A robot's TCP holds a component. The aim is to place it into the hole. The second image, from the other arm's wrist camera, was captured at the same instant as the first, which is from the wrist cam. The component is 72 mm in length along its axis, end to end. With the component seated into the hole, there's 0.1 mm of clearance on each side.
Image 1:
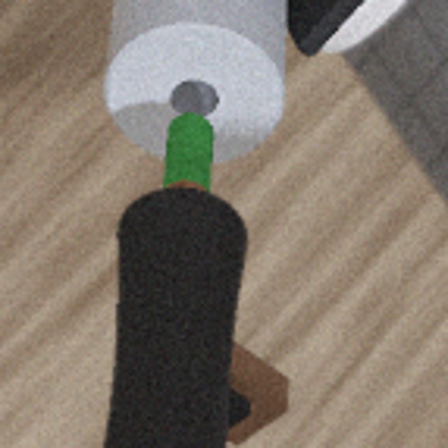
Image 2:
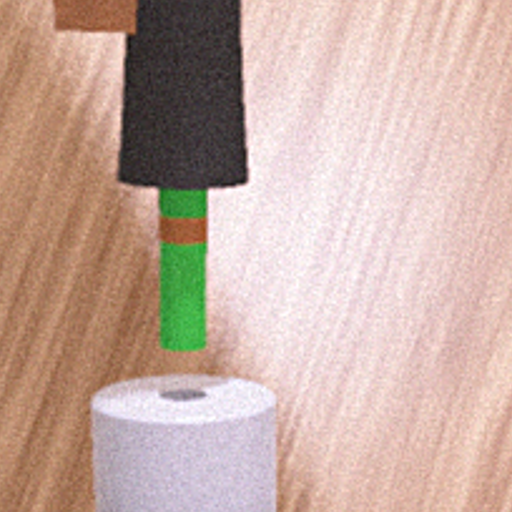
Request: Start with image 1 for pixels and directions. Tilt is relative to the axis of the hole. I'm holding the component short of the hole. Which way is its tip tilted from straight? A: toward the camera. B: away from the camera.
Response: B
